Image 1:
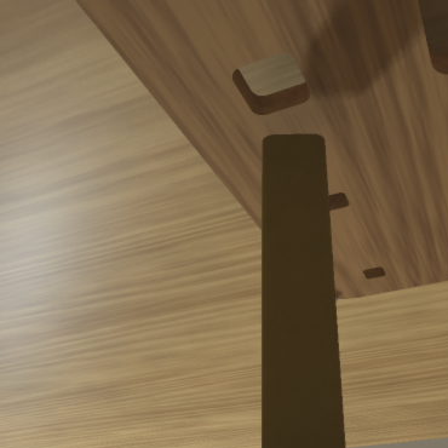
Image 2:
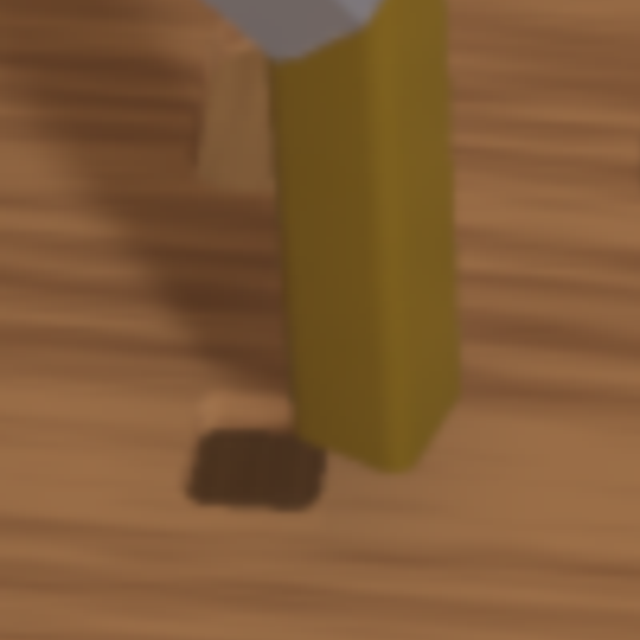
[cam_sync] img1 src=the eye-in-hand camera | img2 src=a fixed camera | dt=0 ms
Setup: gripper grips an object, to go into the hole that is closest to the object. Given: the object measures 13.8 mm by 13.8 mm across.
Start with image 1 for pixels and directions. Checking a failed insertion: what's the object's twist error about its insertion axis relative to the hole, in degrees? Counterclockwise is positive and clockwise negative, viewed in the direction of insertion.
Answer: -21°
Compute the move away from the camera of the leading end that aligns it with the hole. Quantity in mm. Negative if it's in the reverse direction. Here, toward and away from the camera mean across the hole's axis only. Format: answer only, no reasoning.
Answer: -11.5
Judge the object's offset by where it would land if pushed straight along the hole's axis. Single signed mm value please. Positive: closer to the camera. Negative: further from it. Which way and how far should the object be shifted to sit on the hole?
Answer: 11.5
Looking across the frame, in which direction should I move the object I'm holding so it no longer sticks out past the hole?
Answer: To the left.
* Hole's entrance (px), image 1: [272, 86]
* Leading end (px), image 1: [293, 155]
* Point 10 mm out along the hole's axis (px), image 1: [272, 121]
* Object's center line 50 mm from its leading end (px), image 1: [300, 367]
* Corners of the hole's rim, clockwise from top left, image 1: [227, 72], [290, 49], [314, 99], [256, 118]
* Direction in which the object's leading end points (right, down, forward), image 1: [-0.02, -0.89, 0.46]
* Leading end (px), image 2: [376, 405]
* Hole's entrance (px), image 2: [257, 451]
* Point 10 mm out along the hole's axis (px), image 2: [252, 391]
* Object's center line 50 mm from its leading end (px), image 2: [359, 85]
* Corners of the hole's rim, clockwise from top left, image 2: [196, 389], [336, 399], [318, 513], [177, 503]
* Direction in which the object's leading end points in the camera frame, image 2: [-0.01, 0.66, 0.75]
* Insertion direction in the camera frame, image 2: [-0.01, 0.66, 0.75]
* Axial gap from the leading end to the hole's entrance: 9.3 mm
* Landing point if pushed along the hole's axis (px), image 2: [379, 461]
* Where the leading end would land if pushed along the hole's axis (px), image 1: [292, 125]
